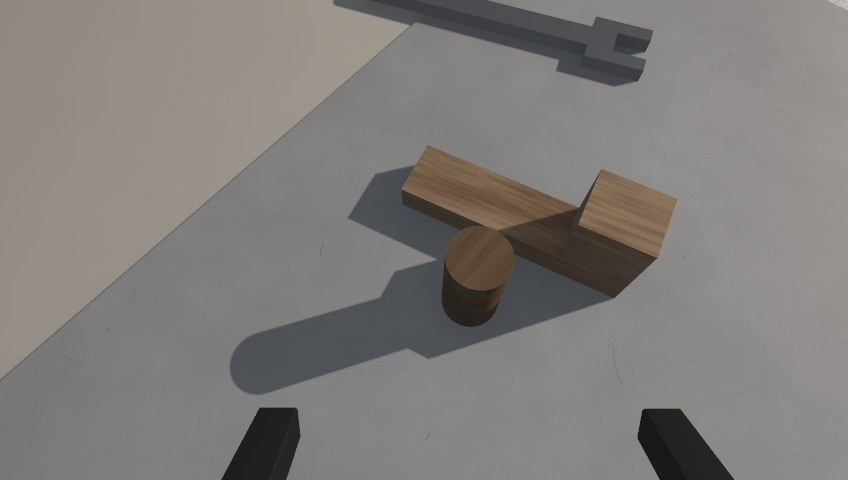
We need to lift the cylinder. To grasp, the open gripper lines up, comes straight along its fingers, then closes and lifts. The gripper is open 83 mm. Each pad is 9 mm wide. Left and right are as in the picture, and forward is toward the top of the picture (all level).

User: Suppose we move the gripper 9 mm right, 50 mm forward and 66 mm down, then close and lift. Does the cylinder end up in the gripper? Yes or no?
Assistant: No

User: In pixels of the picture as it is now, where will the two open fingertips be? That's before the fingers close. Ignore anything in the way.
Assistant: [371, 307] and [578, 307]
